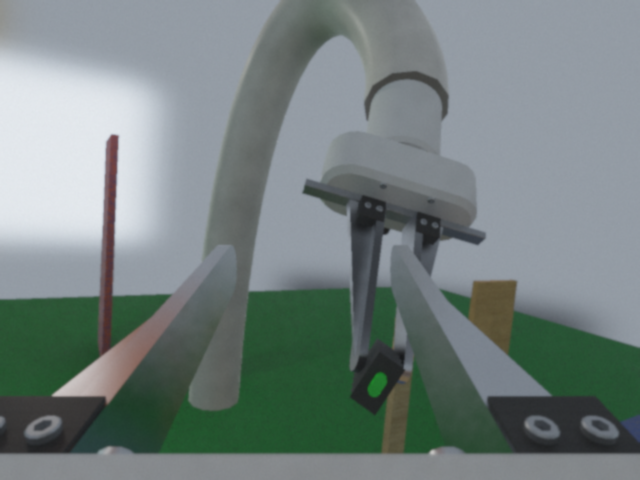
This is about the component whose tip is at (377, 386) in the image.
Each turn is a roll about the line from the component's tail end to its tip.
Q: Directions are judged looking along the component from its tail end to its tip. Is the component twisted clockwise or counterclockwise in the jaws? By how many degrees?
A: counterclockwise, 19°
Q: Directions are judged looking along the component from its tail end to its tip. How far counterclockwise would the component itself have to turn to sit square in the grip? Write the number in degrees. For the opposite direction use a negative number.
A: -19
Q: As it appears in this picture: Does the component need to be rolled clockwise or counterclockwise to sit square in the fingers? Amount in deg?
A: counterclockwise, 19°
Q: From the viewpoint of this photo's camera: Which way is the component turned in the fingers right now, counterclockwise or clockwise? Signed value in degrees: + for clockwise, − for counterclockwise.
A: +19
